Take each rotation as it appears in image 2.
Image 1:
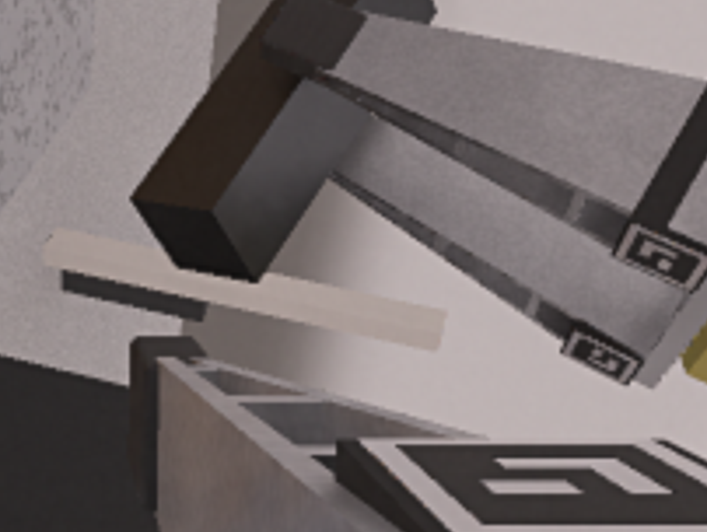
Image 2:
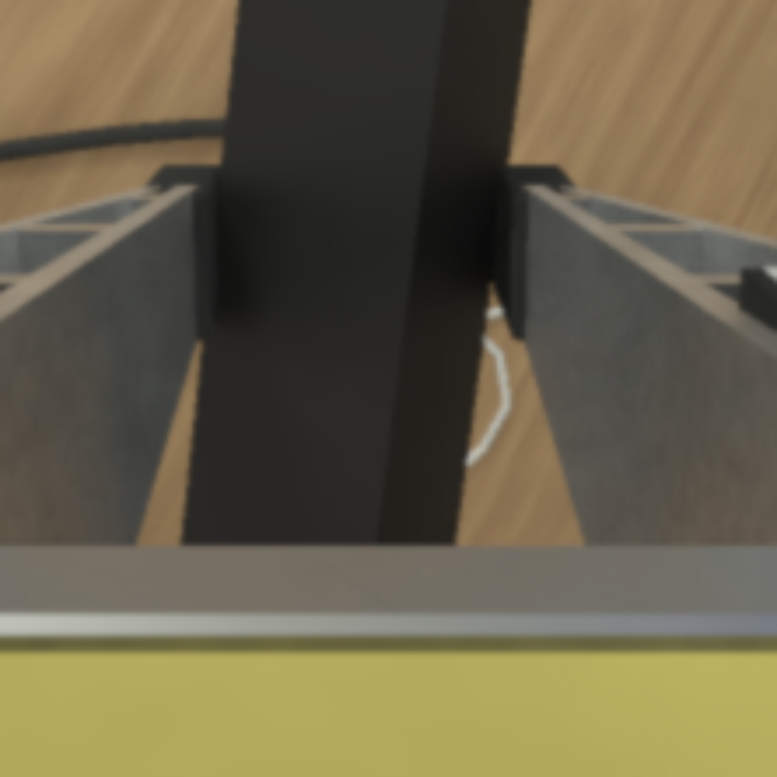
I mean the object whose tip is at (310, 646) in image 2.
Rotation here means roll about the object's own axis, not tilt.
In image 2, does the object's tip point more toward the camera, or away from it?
away
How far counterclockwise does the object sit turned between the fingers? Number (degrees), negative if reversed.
-28
